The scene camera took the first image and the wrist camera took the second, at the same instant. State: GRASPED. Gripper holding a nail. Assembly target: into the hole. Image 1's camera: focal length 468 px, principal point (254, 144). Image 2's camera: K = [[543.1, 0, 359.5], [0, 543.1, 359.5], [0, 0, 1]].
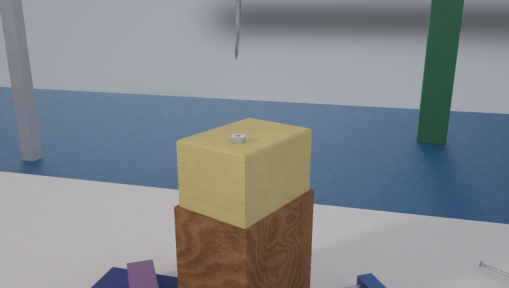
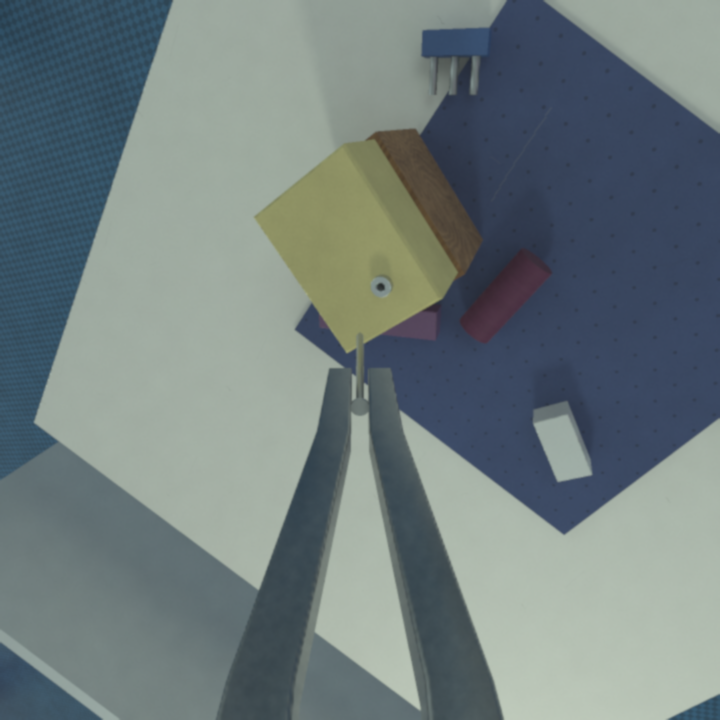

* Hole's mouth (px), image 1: (238, 135)
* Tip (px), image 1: (236, 59)
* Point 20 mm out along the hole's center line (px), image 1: (238, 103)
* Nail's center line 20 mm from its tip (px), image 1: (237, 25)
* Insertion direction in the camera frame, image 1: [0.00, 0.96, 0.29]
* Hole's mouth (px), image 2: (380, 287)
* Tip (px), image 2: (359, 332)
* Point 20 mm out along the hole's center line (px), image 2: (366, 300)
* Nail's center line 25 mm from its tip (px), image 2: (359, 362)
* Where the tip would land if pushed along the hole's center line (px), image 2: (392, 294)
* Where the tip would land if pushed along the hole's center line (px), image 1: (236, 138)
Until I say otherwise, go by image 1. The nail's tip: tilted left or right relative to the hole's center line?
Left
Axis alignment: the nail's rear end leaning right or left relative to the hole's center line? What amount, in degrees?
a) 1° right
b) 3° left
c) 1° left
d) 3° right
d
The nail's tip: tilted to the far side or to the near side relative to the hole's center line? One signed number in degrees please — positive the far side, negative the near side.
17
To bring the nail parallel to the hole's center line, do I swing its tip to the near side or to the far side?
Near side
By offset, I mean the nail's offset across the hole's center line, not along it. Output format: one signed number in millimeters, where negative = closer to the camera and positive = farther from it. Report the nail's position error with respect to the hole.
-6
